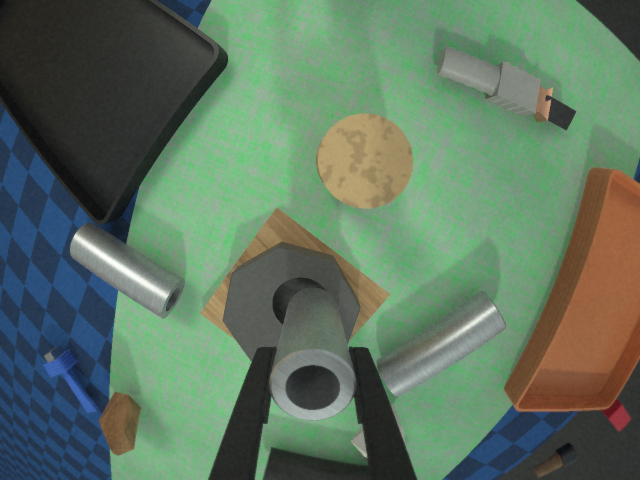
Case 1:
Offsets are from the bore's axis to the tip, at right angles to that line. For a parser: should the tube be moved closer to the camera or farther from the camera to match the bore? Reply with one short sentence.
It should be moved closer to the camera.
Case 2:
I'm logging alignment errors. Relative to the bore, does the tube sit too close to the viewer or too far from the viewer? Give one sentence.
It sits too far from the viewer.
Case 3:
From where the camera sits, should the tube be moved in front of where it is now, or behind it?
in front
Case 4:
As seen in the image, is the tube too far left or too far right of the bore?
Too far right
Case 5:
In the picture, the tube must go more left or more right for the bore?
More left
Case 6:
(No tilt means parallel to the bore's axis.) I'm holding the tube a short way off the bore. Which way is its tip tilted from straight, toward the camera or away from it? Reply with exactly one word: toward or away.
away
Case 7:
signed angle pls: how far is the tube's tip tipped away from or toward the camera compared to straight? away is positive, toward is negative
+4.7°
